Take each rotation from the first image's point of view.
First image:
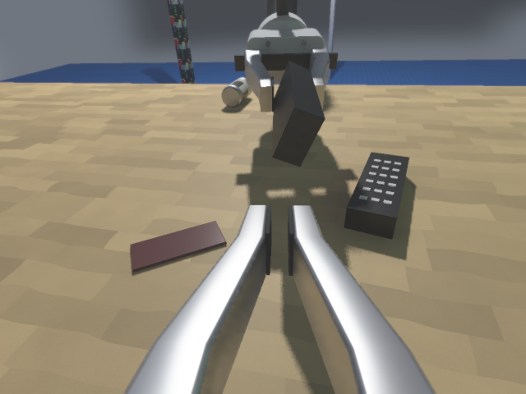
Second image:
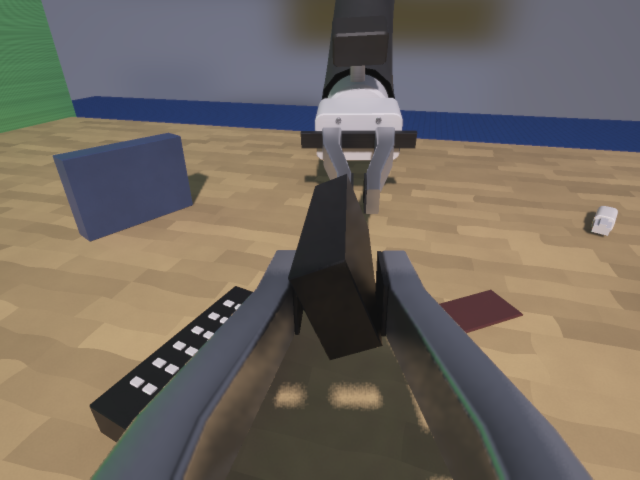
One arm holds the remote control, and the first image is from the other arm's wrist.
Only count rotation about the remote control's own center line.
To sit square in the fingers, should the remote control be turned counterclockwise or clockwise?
counterclockwise

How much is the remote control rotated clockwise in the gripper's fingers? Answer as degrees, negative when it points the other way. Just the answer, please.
+22
